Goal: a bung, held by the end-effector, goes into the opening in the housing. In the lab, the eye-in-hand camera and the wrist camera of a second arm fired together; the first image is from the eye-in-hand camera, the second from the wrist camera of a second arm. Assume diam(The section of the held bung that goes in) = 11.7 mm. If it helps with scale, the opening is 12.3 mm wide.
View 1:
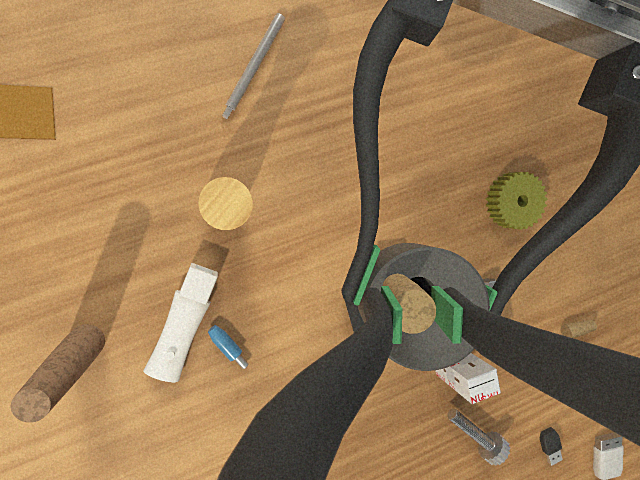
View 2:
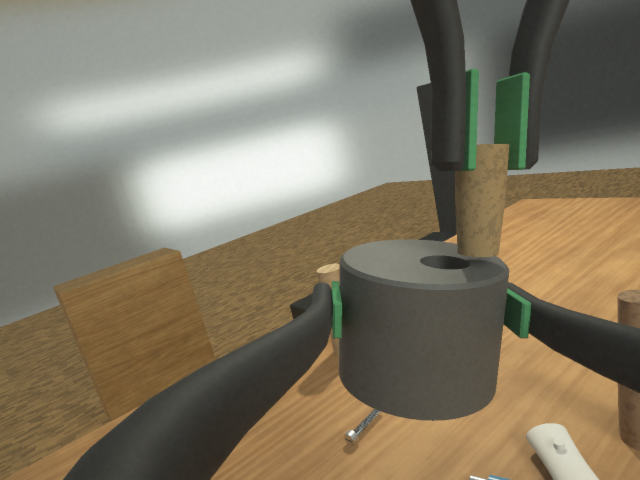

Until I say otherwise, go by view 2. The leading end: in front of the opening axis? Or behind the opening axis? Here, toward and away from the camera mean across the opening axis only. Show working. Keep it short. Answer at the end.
View 2: leading end at [477, 253], opening at [444, 262]
View 1: leading end at [396, 287], opening at [418, 294]
Let g be the gap along the axis, d the offset away from view 2's camera, and s the offset to the right in view 2
s ≈ 7.8 mm
In view 2 it looks 2.8 mm out along the axis: 0.96 g + 0.28 d - 0.01 s = 2.8
In view 1 it looks 2.2 mm across the axis (down is positive): 1.0 d - 0.06 s = 2.2
Solving: g = 2.2 mm, d = 2.7 mm
=> Behind
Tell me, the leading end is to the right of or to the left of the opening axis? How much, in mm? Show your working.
Leading end at [477, 253], opening at [444, 262]
Gap along the axis ≈ 2.2 mm
Pushed straight in, it lands at [477, 262]
Its miss has a component of 32.3 px to the right
Scale that way ≈ 4.16 px/mm
Offset = 32.3 / 4.16 = 7.8 mm
=> Right, 7.8 mm
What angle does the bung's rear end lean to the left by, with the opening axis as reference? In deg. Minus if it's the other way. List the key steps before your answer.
Leading end at [477, 253]
20 mm back along its center line: [480, 172]
If it were straight, that would be at [485, 172]
The difference has a component of 4.4 px to the left
At about 4.39 px/mm, that's 4.4 / 4.39 = 1.0 mm
Its rear end leans asin(1.0 / 20) = 3° that way, so its leading end points to the right
=> +3
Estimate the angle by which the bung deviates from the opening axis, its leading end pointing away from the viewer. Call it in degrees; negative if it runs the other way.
-5
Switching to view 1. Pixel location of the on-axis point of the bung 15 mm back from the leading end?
[405, 300]
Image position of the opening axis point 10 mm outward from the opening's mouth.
[426, 300]
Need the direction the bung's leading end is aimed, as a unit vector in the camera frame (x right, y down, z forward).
[-0.01, -0.15, 0.99]
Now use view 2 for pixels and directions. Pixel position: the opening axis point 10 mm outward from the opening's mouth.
[447, 223]
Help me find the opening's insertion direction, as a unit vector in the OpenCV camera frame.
[0.00, 0.97, 0.25]
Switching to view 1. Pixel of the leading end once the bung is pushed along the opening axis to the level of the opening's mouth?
[395, 287]
